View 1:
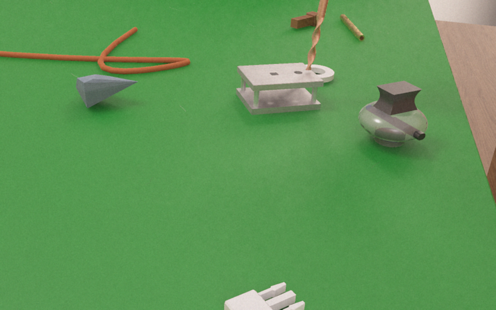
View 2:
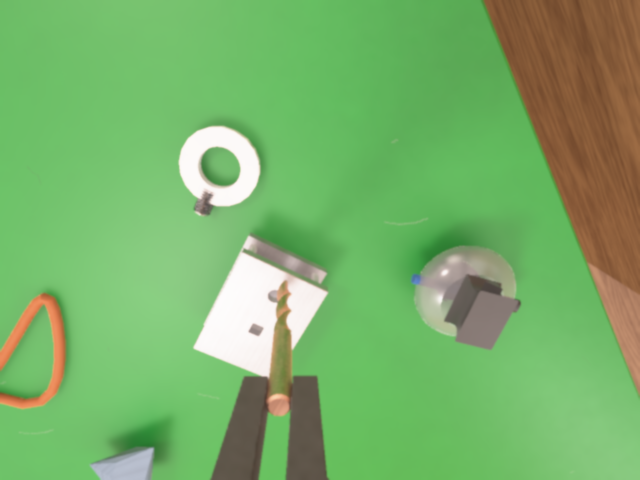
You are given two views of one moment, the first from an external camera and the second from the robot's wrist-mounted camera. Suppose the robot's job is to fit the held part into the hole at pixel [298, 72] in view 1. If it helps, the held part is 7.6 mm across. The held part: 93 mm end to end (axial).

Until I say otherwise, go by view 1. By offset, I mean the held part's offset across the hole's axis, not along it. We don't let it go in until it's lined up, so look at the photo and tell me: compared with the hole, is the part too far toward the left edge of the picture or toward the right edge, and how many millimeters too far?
Toward the right edge, 9.4 mm
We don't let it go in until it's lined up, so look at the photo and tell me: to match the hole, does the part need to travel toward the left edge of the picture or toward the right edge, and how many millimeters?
Toward the left edge, 9.4 mm
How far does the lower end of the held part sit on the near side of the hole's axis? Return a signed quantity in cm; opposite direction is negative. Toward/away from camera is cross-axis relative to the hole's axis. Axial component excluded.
-0.26
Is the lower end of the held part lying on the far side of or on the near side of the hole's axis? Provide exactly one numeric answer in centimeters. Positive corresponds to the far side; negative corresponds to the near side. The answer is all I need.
0.26
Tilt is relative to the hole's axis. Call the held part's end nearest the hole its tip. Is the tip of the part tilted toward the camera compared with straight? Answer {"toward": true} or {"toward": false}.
{"toward": true}
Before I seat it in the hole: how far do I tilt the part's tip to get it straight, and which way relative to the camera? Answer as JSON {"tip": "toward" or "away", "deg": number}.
{"tip": "away", "deg": 3}
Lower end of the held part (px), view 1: [308, 69]
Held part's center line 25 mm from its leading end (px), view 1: [314, 44]
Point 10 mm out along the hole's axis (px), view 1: [299, 62]
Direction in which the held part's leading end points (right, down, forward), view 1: [-0.17, 0.89, 0.43]
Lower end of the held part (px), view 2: [284, 286]
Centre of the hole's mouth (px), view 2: [274, 296]
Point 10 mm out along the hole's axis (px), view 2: [273, 306]
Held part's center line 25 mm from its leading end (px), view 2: [283, 306]
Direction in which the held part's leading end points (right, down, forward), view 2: [-0.07, -0.27, 0.96]
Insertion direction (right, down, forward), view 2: [-0.02, -0.37, 0.93]
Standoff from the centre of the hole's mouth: 0.28 cm
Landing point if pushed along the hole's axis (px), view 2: [285, 283]
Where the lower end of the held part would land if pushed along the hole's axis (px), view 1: [308, 72]
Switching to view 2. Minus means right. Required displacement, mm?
4.4 mm
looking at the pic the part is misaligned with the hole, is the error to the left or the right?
to the right
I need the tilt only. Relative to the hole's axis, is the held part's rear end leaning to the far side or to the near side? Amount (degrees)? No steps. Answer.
7 degrees to the near side
